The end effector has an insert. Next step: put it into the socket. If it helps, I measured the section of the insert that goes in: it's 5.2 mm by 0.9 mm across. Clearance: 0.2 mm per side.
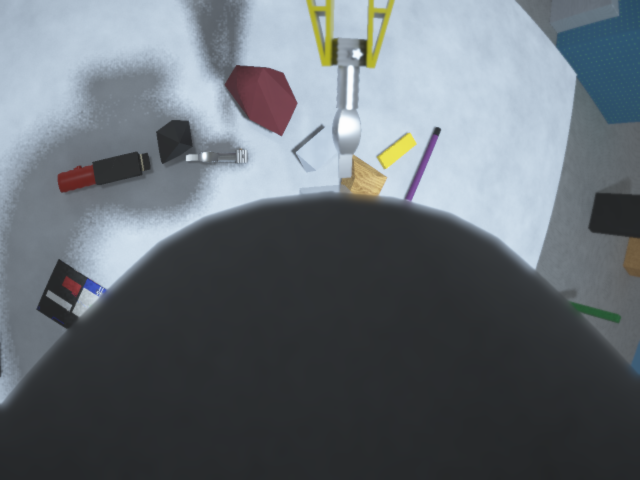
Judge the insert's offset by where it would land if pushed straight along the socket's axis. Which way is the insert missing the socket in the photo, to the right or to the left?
It's missing it to the right.

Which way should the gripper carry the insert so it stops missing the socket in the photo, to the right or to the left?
It should carry it to the left.
